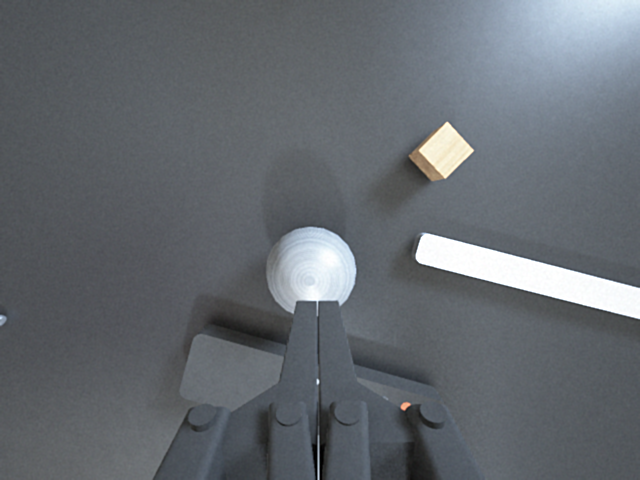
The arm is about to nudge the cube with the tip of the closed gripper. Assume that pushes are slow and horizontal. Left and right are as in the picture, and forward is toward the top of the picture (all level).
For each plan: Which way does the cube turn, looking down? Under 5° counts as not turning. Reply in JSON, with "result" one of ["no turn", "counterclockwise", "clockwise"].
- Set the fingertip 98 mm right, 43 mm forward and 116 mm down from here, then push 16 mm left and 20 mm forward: {"result": "no turn"}
